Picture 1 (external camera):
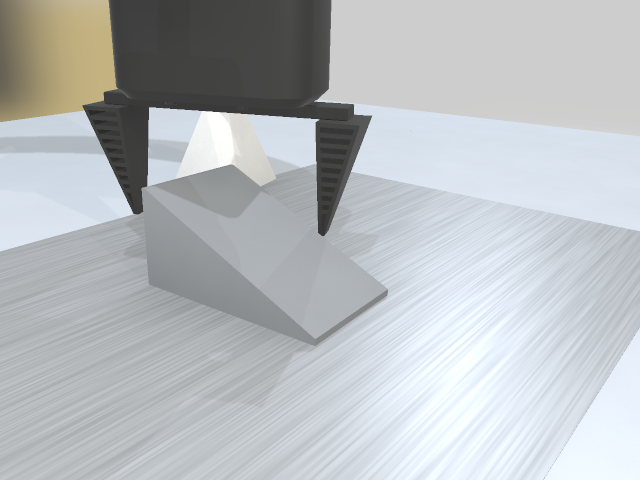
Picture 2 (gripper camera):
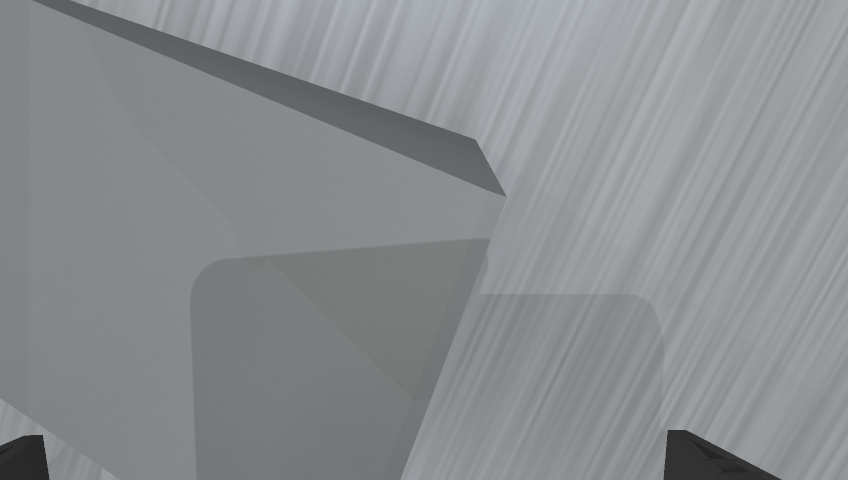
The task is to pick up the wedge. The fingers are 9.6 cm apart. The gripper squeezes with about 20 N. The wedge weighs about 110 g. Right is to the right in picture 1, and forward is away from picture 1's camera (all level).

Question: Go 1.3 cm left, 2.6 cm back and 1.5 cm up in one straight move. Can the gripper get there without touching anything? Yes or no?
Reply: No
